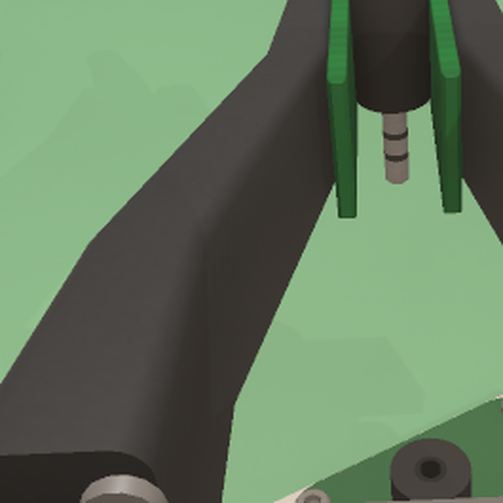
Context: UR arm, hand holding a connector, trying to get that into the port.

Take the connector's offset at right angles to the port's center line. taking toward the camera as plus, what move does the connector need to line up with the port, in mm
+3.5 mm
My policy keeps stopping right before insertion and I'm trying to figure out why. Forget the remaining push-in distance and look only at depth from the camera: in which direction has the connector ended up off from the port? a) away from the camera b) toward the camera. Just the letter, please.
a
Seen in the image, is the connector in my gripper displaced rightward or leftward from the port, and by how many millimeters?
Leftward, 3.4 mm
